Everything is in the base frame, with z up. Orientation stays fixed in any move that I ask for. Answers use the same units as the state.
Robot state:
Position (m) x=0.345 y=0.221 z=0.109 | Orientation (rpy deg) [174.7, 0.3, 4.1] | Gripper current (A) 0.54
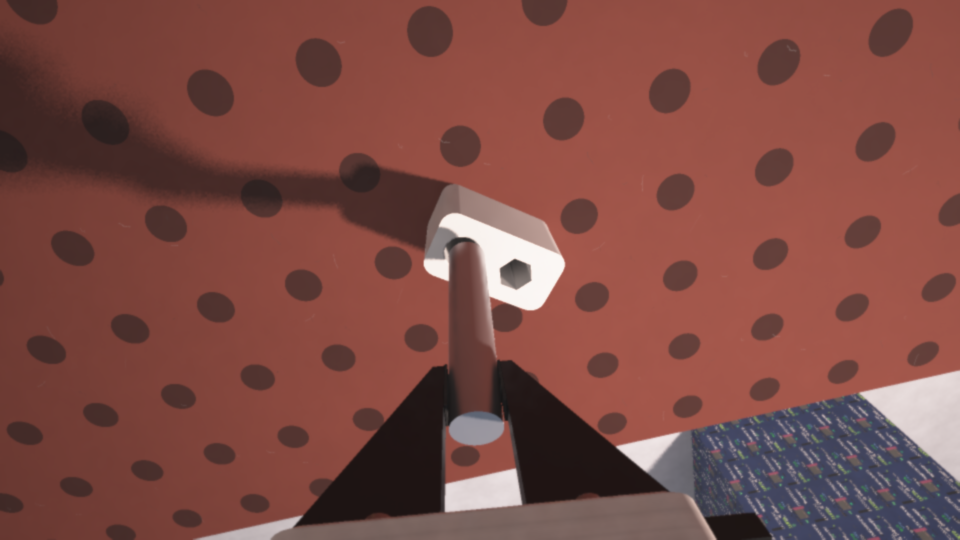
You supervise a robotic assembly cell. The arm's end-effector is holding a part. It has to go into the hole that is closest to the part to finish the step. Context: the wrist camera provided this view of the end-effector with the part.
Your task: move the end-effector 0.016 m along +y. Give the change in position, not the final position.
x=0.000 y=0.016 z=0.000
